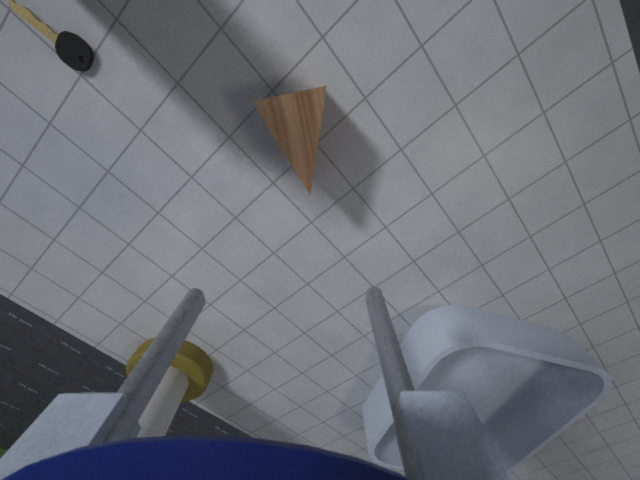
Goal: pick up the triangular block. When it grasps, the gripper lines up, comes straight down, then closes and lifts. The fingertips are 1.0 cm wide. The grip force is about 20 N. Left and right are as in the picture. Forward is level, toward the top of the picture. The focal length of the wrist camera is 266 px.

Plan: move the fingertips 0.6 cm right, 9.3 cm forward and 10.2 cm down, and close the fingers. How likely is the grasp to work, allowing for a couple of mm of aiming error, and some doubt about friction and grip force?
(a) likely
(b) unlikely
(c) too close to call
b

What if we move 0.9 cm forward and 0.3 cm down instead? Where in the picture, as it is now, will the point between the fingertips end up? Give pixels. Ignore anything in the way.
(284, 274)

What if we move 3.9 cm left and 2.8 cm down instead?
(218, 262)
